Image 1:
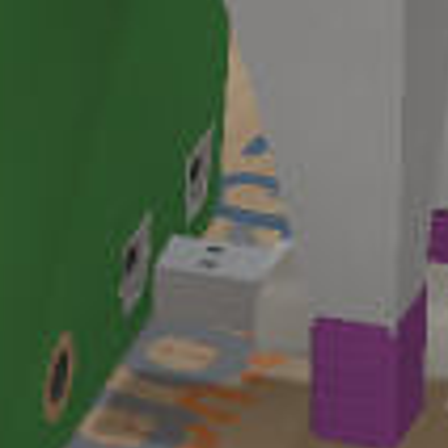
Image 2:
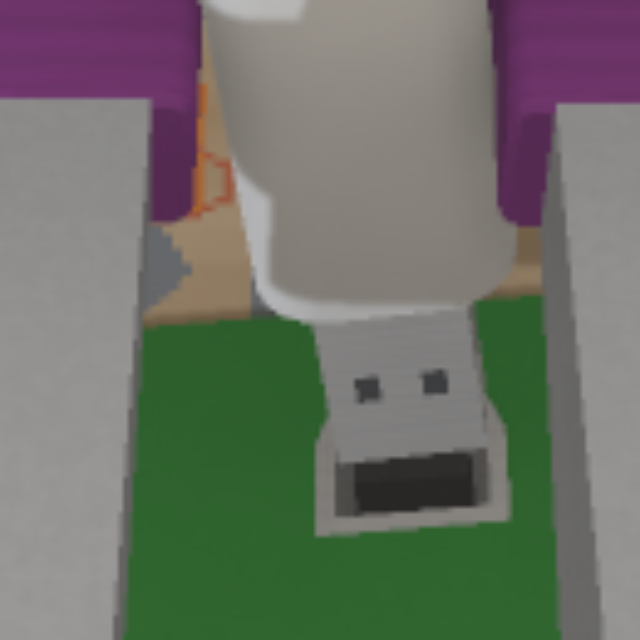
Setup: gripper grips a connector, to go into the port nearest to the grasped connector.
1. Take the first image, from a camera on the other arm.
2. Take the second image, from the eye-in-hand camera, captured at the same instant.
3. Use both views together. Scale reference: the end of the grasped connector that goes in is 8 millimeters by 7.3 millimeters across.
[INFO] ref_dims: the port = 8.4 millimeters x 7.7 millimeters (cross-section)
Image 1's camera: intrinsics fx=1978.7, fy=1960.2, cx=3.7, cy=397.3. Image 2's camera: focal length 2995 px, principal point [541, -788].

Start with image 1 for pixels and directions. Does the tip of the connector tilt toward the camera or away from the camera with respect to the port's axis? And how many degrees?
toward, 2°

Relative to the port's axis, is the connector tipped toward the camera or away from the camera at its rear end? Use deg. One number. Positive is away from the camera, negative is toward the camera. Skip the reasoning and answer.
2

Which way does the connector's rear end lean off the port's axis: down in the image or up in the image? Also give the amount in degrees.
up, 1°

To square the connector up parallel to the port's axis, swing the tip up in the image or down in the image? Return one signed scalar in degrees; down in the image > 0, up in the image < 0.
-1

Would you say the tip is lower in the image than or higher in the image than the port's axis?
lower
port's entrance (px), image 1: [135, 267]
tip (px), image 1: [160, 278]
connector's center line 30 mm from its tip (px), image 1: [427, 319]
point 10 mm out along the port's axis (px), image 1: [221, 282]
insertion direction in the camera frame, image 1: [-0.94, -0.19, 0.30]
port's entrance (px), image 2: [410, 451]
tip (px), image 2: [412, 402]
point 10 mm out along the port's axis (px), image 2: [397, 323]
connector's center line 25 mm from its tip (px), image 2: [356, 64]
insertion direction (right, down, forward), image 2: [0.05, 0.88, 0.48]
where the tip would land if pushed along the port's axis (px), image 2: [416, 441]
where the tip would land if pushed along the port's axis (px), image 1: [134, 273]

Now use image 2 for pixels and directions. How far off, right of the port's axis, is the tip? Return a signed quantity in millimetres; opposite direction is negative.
0.4
